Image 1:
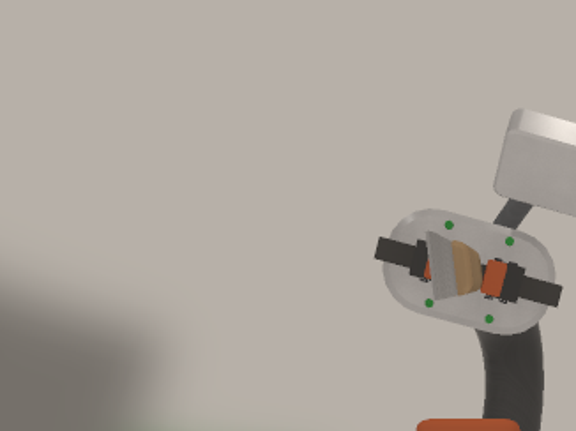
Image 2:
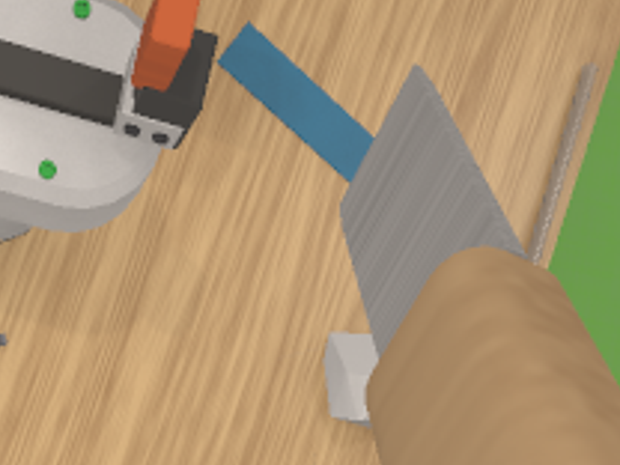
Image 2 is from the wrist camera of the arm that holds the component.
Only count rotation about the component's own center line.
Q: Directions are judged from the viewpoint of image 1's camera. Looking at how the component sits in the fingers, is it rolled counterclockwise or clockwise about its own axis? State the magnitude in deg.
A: 22° counterclockwise
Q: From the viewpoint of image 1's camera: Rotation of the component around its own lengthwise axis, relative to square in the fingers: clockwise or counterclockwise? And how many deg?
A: 22° counterclockwise
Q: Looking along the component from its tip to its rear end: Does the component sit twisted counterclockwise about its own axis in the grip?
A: Yes
